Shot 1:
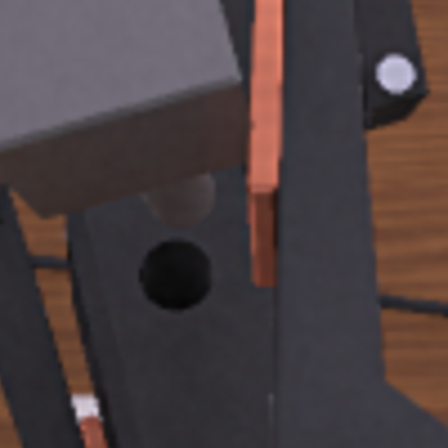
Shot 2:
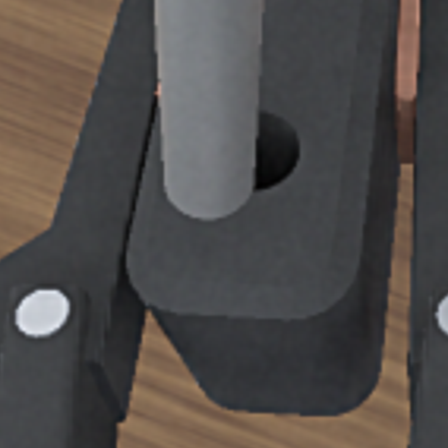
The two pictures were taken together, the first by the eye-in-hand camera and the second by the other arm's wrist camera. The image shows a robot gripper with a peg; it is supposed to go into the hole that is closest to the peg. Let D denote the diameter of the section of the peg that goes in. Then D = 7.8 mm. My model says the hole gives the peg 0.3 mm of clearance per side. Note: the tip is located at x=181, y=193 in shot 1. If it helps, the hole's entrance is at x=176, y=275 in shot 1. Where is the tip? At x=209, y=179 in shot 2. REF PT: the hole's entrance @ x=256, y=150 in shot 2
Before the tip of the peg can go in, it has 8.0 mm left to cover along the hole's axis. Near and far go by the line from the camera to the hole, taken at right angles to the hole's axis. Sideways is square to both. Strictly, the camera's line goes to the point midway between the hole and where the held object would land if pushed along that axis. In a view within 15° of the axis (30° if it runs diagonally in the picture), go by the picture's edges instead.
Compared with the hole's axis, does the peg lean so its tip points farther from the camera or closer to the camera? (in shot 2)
closer
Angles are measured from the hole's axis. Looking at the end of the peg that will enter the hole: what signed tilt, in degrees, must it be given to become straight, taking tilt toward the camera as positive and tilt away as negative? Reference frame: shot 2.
-2°
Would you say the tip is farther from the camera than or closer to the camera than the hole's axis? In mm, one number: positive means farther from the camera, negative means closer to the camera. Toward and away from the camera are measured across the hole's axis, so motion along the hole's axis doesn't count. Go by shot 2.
-5.0
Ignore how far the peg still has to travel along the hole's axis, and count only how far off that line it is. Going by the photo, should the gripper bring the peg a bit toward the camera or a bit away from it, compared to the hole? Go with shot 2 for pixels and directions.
A bit away from the camera, 5.0 mm.
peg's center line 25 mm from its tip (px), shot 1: x=157, y=148
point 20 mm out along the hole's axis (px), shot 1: x=181, y=220
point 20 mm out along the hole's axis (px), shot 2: x=222, y=46
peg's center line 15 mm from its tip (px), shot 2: x=209, y=83
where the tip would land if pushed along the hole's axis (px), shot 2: x=224, y=215
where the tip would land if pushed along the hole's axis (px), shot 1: x=179, y=216
